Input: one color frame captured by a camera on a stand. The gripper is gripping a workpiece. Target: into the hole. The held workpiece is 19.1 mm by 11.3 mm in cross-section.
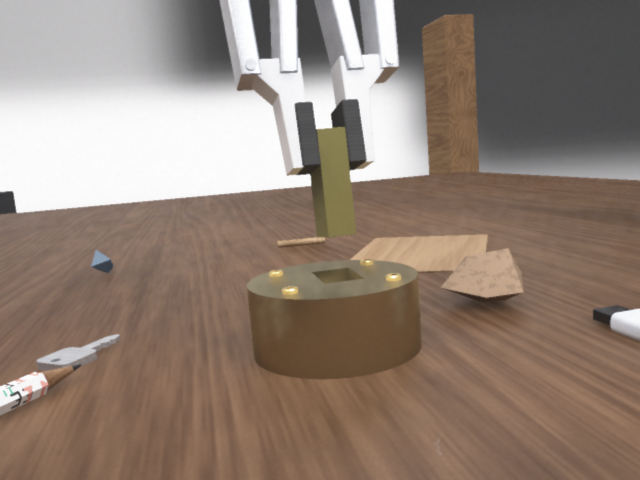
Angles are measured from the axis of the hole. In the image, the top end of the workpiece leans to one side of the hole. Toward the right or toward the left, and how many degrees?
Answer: Toward the left, 2°
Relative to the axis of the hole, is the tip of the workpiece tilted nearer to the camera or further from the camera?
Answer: Nearer
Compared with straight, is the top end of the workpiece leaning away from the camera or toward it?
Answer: Away
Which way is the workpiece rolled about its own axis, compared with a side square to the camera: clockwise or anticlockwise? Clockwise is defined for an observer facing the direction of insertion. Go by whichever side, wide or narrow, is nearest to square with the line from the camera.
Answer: Anticlockwise
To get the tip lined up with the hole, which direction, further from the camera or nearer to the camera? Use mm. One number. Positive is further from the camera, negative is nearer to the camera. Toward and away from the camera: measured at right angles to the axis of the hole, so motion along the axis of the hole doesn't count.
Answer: -5
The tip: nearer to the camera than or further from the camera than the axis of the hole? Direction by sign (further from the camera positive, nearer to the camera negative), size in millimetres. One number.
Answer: +5
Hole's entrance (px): (337, 275)
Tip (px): (336, 235)
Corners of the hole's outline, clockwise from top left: (311, 272), (348, 267), (364, 278), (324, 283)
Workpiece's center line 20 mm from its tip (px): (330, 186)
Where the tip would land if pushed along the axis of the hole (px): (338, 272)
